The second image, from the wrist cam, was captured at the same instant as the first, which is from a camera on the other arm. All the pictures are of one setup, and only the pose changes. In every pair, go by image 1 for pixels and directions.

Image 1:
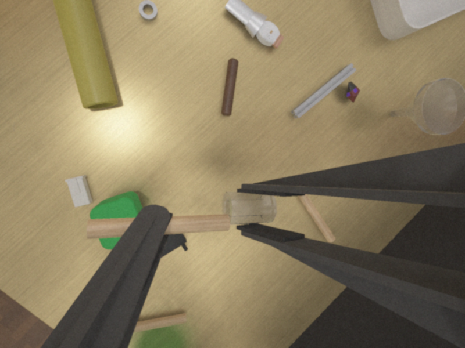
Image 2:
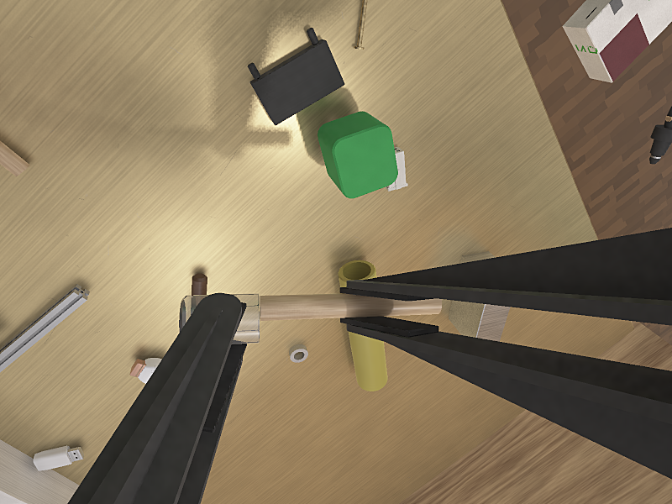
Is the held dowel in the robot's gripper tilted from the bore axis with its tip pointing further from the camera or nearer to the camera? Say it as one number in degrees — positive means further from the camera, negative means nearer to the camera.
0.0
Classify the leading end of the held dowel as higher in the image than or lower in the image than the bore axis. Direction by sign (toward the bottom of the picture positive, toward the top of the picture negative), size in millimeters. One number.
8.2
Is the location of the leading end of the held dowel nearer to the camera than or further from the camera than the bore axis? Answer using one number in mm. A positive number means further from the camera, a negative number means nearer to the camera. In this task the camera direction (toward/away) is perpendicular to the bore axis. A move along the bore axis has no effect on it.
-1.3
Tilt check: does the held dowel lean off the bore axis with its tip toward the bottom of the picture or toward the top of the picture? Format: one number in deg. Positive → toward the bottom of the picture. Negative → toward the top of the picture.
0.0

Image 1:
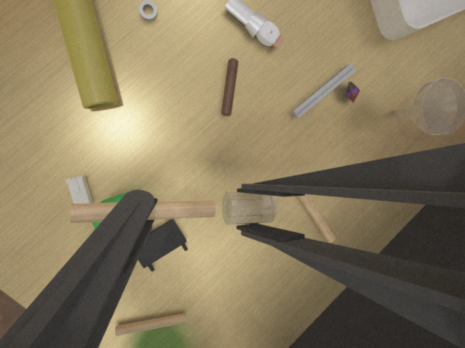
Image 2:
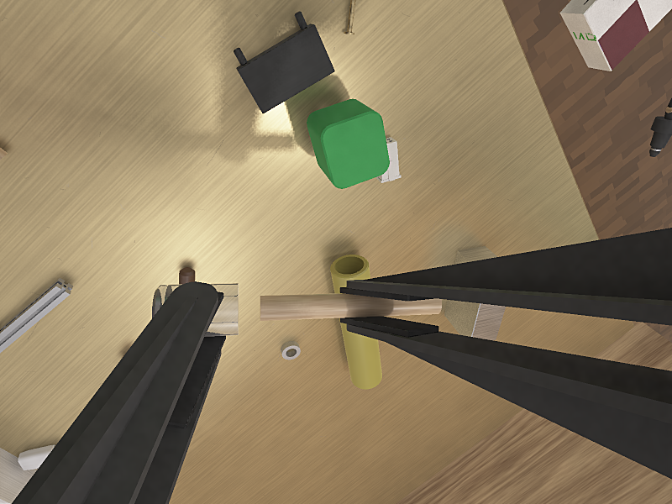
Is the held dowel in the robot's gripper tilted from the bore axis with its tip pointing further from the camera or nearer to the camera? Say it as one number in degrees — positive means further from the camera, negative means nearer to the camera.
0.0
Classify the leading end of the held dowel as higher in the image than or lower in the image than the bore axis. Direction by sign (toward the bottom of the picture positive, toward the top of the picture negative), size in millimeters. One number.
0.0
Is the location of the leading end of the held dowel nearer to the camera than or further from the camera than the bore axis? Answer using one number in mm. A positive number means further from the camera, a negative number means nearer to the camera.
0.0
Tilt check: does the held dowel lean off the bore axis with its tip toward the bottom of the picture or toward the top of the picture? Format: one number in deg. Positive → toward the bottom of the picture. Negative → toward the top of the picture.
0.0

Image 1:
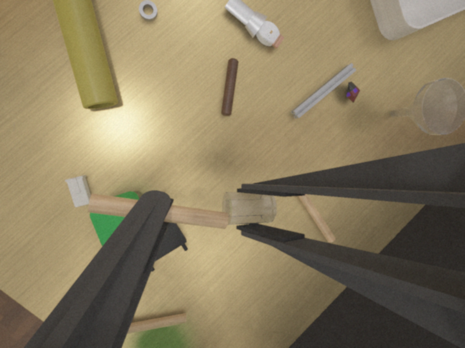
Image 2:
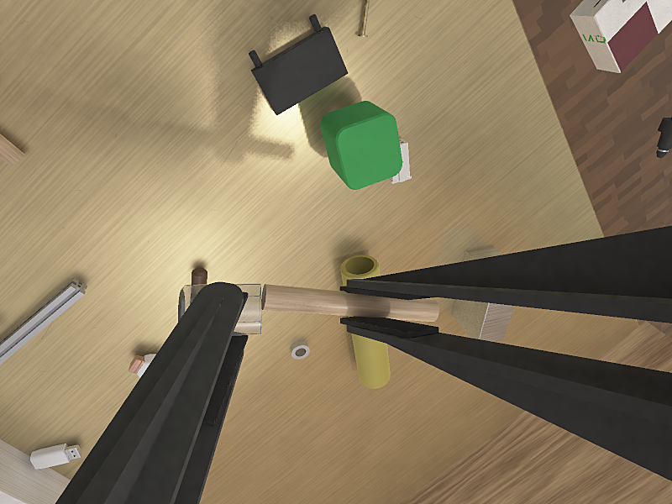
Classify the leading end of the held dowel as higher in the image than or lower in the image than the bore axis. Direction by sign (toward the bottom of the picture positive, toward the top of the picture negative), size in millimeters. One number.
7.2
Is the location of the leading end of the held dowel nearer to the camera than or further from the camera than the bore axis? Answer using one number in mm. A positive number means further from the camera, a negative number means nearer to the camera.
0.0
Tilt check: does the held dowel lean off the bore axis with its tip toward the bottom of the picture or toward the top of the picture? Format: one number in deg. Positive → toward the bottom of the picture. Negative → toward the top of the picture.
9.6

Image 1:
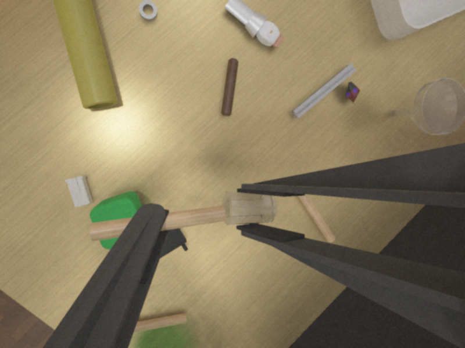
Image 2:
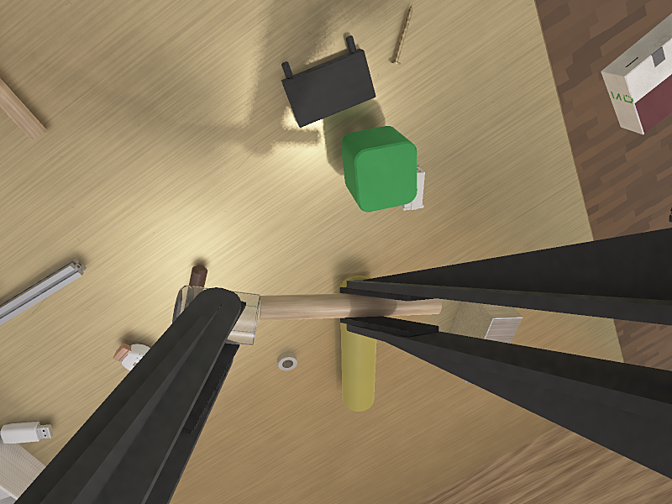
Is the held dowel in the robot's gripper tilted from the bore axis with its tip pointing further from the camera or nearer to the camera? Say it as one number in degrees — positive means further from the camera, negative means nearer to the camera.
-6.1
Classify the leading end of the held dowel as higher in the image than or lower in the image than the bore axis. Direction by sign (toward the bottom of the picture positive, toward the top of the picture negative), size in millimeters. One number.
2.8
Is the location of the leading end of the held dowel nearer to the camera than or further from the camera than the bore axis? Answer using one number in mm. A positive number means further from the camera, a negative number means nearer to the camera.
3.5
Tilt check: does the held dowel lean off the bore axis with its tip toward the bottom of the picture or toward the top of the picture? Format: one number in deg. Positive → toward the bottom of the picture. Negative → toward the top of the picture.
-5.9
